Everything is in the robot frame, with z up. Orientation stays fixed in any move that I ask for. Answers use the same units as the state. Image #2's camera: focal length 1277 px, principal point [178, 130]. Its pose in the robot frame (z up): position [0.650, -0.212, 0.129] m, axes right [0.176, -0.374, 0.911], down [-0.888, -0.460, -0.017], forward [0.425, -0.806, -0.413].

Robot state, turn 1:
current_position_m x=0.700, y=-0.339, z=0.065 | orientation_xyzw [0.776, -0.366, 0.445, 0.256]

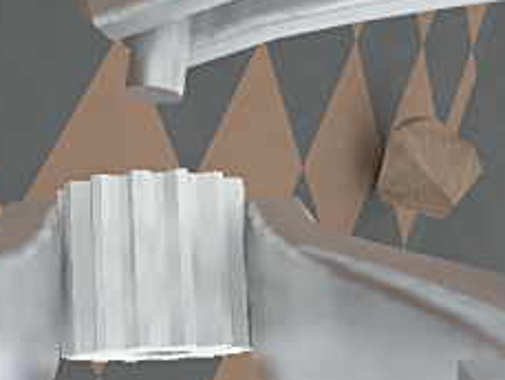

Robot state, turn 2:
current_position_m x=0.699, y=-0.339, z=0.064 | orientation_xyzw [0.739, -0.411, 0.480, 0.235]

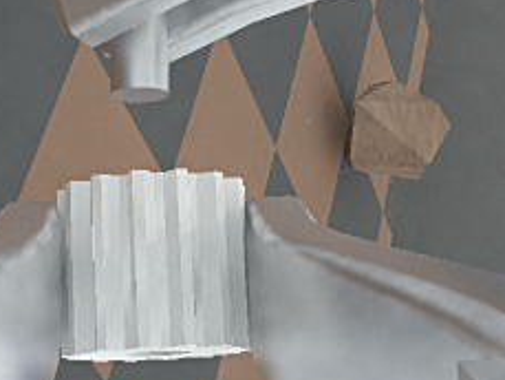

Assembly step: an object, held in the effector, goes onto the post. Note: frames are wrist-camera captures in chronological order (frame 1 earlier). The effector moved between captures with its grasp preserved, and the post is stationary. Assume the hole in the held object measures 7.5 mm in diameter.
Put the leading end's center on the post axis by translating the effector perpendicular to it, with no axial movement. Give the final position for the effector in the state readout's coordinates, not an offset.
x=0.699, y=-0.340, z=0.062
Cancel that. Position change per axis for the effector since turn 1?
x=-0.001, y=0.000, z=-0.001
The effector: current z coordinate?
0.064 m
